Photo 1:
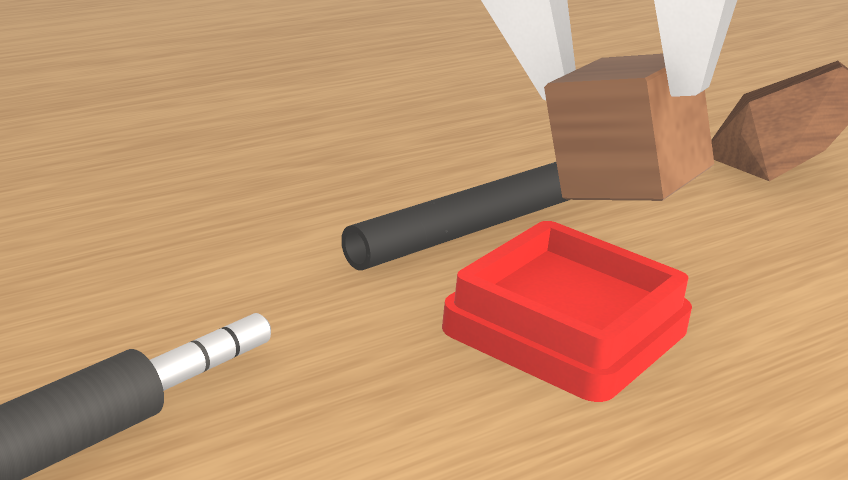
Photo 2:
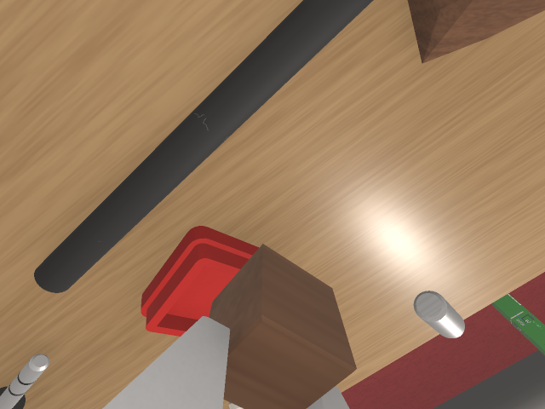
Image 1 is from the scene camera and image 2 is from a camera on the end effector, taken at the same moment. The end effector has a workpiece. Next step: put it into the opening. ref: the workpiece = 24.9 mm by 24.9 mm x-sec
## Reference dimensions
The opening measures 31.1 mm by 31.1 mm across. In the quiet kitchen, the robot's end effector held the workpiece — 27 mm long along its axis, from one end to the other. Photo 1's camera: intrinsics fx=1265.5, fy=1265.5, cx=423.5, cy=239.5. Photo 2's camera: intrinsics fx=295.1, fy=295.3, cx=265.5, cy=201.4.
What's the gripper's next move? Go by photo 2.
Tilt the workpiece's rear end 14 degrees right and 13 degrees away from the camera, pivoting on its leading end. Shift the workpiece 17 mm left and 18 mm away from the camera. Then guide it straight in.

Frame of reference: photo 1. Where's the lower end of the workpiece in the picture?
x=639, y=183

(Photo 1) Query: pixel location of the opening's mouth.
x=574, y=275

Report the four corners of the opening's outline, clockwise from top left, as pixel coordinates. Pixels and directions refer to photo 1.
x=473, y=275, x=550, y=227, x=672, y=275, x=601, y=330

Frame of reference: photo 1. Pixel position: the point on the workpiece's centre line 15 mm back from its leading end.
x=629, y=118

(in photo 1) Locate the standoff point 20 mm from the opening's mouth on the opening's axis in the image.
x=587, y=191

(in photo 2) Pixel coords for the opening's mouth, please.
x=218, y=307

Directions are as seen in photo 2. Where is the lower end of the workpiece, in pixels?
x=271, y=293

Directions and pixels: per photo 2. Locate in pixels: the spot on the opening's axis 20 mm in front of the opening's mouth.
x=228, y=362

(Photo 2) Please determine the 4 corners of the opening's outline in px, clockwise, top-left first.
x=204, y=266, x=277, y=289, x=230, y=338, x=156, y=326

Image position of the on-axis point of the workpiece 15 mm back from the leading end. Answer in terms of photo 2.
x=272, y=335

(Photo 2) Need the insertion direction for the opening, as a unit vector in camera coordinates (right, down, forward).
[-0.27, -0.56, 0.79]

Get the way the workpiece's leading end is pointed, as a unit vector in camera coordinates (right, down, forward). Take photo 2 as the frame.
[0.00, -0.41, 0.91]

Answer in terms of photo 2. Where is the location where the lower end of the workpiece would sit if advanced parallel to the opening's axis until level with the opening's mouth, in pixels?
x=259, y=260

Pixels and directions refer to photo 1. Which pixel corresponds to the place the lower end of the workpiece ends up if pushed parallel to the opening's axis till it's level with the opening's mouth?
x=629, y=237
